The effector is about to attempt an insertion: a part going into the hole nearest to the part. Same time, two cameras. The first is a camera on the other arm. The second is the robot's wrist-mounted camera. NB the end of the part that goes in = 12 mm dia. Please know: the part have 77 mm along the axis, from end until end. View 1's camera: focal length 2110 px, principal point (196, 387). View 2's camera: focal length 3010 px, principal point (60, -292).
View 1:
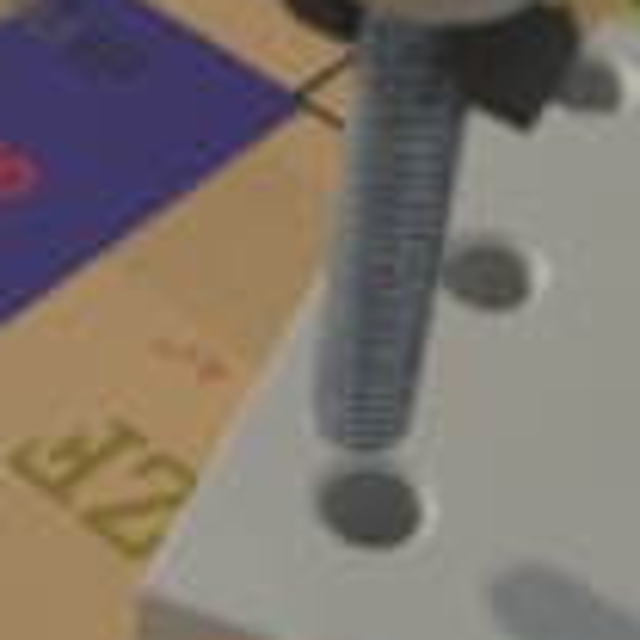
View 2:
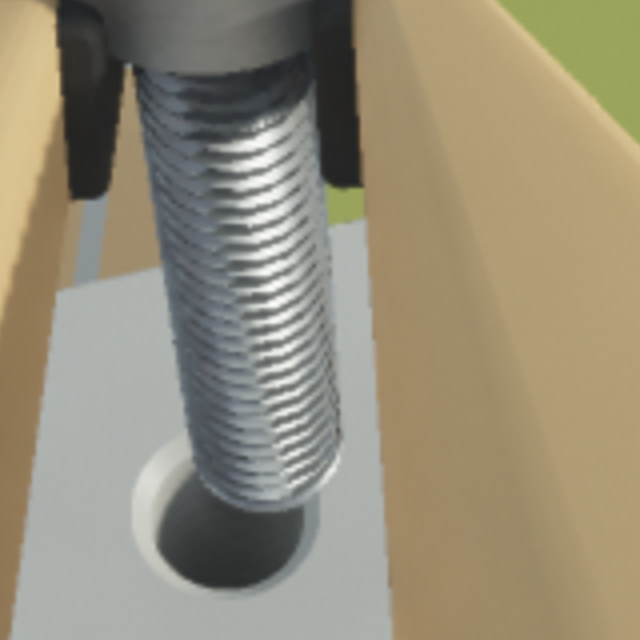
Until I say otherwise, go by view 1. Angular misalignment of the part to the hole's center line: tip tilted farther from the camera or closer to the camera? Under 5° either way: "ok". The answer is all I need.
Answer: ok
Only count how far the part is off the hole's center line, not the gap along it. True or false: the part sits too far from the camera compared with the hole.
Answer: True
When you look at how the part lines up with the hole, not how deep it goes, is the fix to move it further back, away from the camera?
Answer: No
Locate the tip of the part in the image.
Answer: (359, 418)
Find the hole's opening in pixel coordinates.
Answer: (374, 501)
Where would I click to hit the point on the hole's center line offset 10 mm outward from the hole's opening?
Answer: (383, 447)
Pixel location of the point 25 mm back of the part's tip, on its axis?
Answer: (384, 264)
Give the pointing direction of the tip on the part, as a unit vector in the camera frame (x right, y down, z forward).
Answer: [-0.04, 0.66, 0.75]
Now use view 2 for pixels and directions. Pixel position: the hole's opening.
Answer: (225, 509)
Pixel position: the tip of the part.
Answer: (266, 444)
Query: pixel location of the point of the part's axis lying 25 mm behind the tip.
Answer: (247, 275)
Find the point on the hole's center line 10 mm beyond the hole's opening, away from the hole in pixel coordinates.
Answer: (217, 450)
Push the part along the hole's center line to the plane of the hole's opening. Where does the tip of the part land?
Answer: (274, 514)
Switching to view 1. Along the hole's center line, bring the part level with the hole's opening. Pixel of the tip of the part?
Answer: (349, 482)
